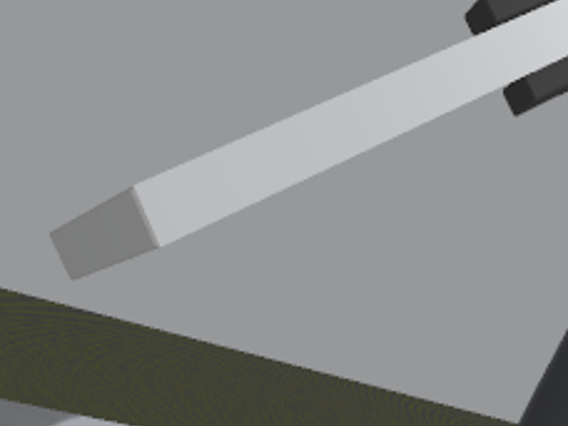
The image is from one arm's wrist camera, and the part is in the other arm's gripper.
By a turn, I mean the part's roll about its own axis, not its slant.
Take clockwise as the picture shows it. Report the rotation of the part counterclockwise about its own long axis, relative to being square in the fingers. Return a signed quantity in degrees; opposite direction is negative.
-15
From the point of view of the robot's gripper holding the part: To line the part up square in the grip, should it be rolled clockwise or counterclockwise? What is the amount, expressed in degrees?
clockwise, 15°
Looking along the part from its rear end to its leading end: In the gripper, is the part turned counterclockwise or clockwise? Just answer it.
counterclockwise
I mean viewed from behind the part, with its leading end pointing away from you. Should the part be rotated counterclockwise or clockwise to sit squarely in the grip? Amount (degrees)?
clockwise, 15°
